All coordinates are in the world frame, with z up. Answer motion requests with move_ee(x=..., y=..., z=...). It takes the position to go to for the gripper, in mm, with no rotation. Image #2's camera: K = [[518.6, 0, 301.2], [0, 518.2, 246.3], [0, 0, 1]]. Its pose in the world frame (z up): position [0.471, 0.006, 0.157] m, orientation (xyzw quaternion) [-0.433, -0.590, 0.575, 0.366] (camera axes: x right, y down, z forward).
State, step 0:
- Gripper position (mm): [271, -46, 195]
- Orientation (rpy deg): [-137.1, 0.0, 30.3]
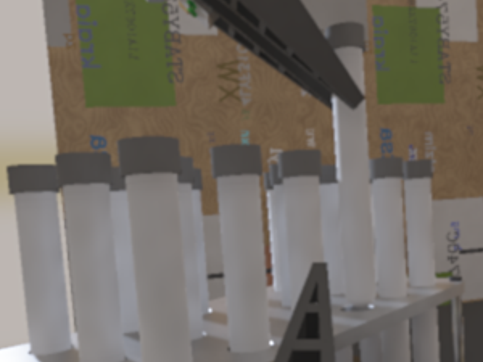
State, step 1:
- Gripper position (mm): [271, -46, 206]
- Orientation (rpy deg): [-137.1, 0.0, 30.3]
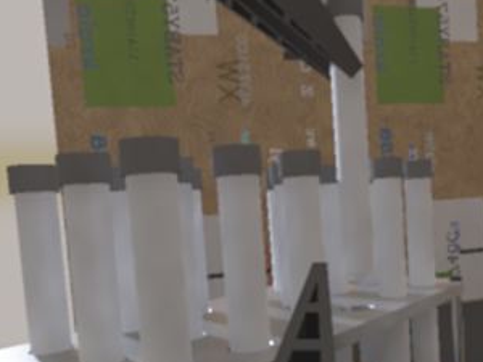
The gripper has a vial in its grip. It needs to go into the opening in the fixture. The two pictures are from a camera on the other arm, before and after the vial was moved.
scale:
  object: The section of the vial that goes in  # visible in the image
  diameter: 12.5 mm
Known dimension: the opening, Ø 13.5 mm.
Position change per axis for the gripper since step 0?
[0, 0, 11]
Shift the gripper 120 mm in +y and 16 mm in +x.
move_ee(x=287, y=74, z=206)
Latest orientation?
[-137.1, 0.0, 30.3]
